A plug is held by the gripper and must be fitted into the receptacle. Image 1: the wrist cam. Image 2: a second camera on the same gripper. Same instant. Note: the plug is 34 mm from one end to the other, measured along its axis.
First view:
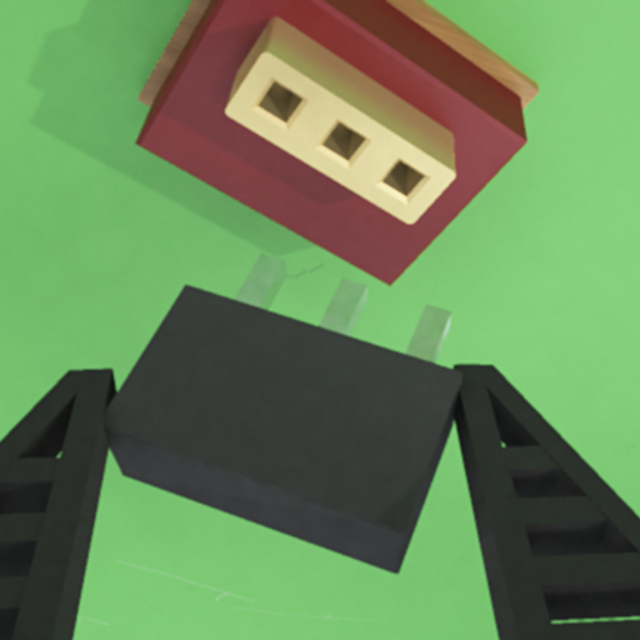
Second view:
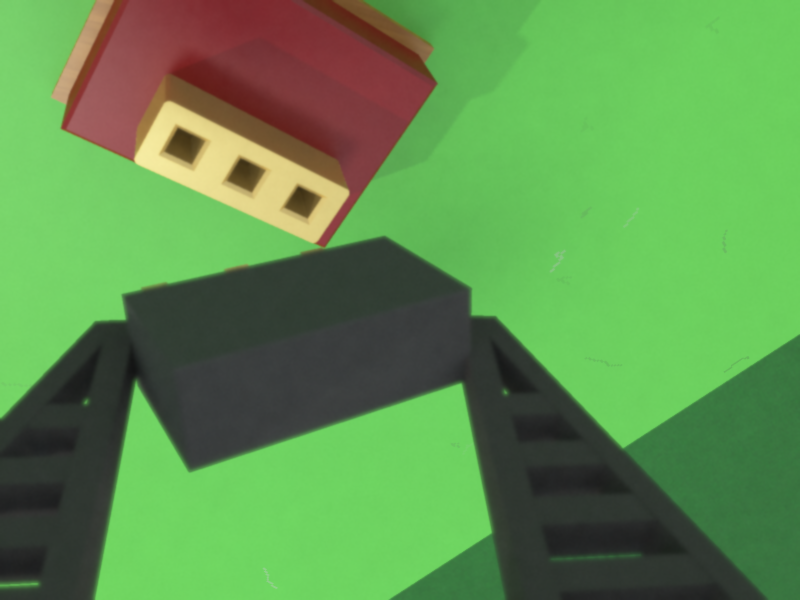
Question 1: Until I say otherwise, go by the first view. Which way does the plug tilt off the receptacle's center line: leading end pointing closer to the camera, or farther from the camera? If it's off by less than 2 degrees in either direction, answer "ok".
closer
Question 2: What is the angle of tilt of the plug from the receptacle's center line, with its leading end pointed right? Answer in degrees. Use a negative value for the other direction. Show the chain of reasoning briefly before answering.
Leading end at (354, 289)
30 mm back along its center line: (263, 476)
If it were straight, that would be at (340, 464)
The difference has a component of 76.4 px left
At about 8.69 px/mm, that's 76.4 / 8.69 = 8.8 mm
Its back end leans asin(8.8 / 30) = 17° that way, so its leading end points right
=> 17
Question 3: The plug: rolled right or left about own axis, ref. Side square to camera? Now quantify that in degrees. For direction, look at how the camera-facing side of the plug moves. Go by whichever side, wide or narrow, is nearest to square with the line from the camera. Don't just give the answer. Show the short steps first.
Across its leading end, its midline runs from (262, 261) to (450, 319)
Square to the camera, that would run from (263, 244) to (444, 334)
So it's rolled about 16° left
=> left, 16 degrees
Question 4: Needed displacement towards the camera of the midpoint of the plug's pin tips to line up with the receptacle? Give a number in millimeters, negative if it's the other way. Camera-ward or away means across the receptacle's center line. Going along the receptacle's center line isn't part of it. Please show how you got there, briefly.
The first view: leading end at (354, 289), receptacle at (343, 144)
The second view: leading end at (236, 277), receptacle at (246, 177)
Let g be the gap along the axis, d the offset away from the first view's camera, and s the offset to the right in the first view
s ≈ 3.8 mm
In the first view it looks 19.0 mm out along the axis: 0.53 g + 0.85 d - 0.02 s = 19.0
In the second view it looks 14.2 mm out along the axis: 0.47 g - 0.88 d - 0.11 s = 14.2
Solving: g = 33.7 mm, d = 1.4 mm
=> 1.4
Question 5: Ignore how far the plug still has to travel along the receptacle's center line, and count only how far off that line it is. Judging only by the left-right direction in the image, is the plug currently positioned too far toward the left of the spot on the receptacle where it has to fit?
No
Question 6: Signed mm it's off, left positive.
-3.8 mm
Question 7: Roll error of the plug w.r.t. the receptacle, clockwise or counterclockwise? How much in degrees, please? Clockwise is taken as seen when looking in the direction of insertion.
counterclockwise, 31 degrees
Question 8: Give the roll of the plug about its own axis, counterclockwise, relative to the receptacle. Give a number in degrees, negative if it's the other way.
31
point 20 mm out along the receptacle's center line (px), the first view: (334, 217)
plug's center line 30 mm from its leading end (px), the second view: (326, 363)
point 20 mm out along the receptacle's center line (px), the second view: (255, 235)
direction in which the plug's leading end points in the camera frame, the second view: [-0.51, -0.36, 0.78]
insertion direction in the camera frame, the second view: [-0.21, -0.58, 0.78]
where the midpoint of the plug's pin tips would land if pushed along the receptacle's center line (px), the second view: (224, 170)
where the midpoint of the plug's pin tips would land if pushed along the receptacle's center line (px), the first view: (365, 154)
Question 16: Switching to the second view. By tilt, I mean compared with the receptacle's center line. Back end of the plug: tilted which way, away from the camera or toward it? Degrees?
Toward the camera, 11°
